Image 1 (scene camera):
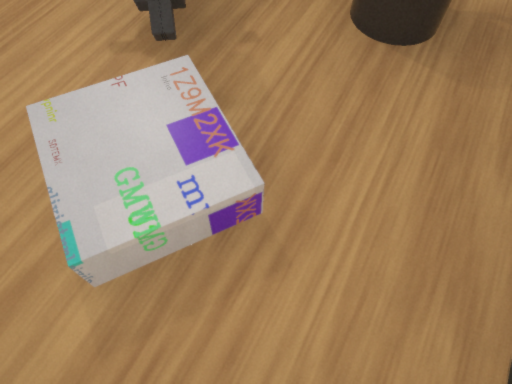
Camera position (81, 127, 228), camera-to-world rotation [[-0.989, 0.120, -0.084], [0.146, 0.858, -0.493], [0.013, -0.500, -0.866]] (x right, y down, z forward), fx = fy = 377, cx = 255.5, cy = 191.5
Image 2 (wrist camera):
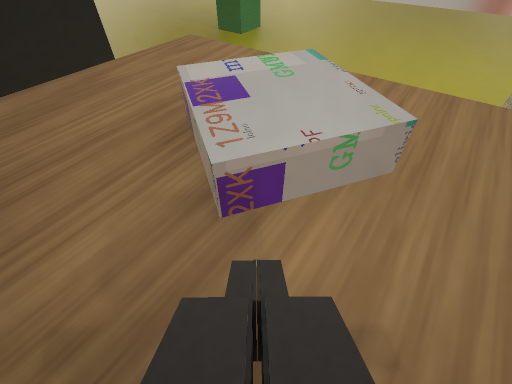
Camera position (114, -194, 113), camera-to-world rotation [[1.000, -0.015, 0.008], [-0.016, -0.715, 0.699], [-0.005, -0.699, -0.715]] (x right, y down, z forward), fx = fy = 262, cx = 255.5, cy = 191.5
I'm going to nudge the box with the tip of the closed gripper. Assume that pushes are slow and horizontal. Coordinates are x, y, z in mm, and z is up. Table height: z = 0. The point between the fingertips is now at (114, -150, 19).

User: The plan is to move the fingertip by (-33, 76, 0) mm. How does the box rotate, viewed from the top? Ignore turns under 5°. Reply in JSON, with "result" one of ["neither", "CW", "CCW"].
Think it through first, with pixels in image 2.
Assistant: The push goes from (256, 283) to (197, 157).
In image 2, it goes mostly up.
The center of mass is at (276, 115).
The push's line passes left of the center of mass.
Pushing up, left of the center of mass, turns it clockwise.
Answer: {"result": "CW"}

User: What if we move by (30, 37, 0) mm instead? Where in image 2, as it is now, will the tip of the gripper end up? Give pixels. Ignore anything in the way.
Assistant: (319, 207)

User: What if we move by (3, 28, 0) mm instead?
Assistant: (262, 223)

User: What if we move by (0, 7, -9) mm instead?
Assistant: (256, 277)
